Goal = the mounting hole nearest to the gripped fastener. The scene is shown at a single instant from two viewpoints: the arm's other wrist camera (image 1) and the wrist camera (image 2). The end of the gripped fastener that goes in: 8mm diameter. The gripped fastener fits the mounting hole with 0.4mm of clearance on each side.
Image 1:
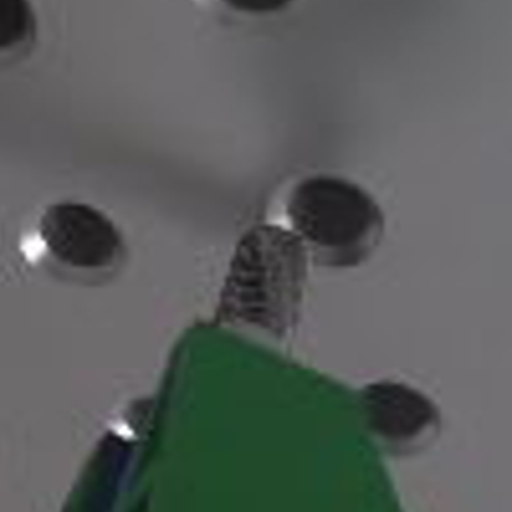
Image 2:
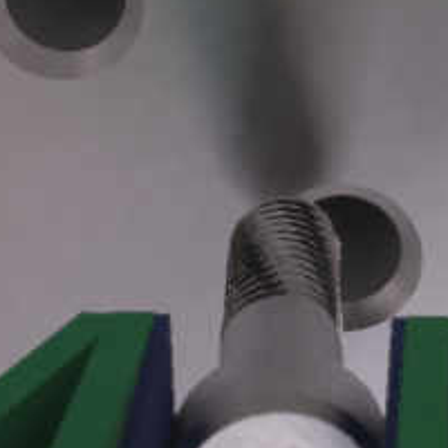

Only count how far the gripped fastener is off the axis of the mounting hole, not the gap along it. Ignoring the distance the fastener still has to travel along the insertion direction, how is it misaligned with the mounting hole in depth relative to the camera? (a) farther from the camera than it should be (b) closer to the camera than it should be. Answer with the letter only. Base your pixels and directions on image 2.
b
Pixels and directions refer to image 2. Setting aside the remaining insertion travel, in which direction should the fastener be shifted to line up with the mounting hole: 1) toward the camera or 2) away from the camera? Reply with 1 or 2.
2
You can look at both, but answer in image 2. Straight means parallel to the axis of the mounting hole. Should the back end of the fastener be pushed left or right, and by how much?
Left, 5°
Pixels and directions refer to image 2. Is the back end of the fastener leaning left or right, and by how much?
Right, 5°
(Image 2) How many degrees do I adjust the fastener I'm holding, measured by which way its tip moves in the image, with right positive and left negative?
5°
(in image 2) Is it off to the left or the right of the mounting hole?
left
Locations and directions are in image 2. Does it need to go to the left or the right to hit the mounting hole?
right
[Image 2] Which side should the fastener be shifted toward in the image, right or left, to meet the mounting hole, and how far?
Right, 4.4 mm
